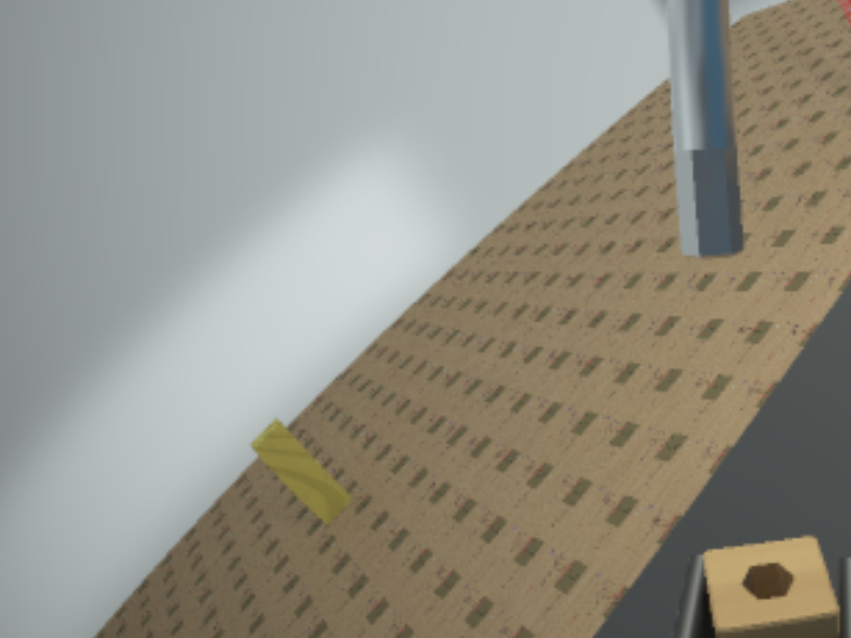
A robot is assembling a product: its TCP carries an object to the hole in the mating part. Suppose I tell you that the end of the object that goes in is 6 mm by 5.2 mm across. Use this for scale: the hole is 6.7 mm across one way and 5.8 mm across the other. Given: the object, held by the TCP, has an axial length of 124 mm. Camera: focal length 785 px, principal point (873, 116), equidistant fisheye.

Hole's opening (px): (768, 580)
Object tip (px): (713, 255)
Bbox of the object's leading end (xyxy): [683, 251, 742, 259]
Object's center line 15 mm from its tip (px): (702, 96)
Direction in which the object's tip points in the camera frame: [0.07, 1.00, -0.03]
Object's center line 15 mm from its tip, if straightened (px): (703, 101)
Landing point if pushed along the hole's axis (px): (747, 570)
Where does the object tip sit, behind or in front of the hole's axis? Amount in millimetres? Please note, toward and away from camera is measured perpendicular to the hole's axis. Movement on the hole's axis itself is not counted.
2.0 mm behind
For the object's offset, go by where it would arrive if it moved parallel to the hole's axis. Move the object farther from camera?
No
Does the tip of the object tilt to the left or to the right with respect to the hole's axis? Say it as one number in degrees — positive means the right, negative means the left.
+1
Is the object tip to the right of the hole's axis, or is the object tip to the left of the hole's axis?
Left
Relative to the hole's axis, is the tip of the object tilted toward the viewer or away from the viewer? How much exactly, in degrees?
19° toward
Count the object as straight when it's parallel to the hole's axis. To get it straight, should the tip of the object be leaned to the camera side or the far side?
Lean it 19° to the far side.
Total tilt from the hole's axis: 19°
